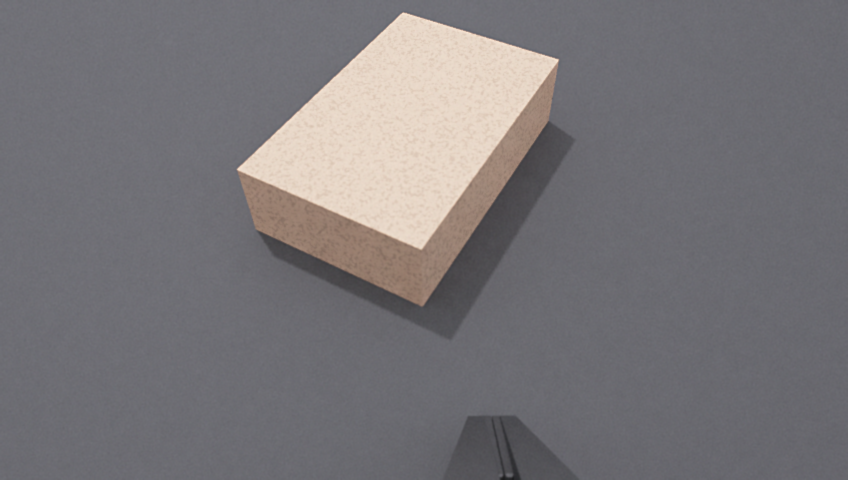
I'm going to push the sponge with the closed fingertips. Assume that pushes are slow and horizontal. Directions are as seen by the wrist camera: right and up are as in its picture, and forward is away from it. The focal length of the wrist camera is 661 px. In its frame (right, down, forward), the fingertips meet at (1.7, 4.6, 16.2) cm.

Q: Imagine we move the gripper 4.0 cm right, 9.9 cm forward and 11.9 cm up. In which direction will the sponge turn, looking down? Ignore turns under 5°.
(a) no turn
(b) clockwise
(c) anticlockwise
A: a
